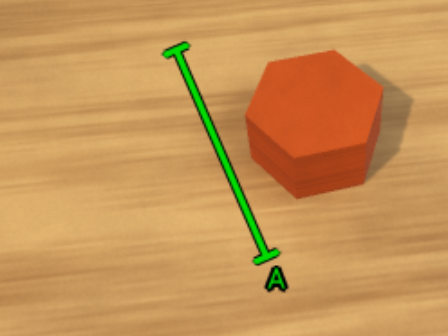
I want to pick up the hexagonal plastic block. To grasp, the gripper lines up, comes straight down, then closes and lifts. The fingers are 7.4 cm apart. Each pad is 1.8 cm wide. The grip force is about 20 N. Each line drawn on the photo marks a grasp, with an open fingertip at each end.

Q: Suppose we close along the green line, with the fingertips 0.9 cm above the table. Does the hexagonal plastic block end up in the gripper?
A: No.
